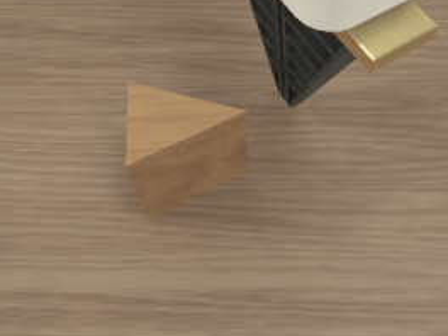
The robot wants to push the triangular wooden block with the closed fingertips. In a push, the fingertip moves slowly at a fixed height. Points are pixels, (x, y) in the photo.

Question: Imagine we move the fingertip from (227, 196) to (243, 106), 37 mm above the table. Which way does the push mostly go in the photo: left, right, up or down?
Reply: up

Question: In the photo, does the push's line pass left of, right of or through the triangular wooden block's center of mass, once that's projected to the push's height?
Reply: Right of it

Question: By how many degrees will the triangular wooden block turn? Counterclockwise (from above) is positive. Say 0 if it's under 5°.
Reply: 26
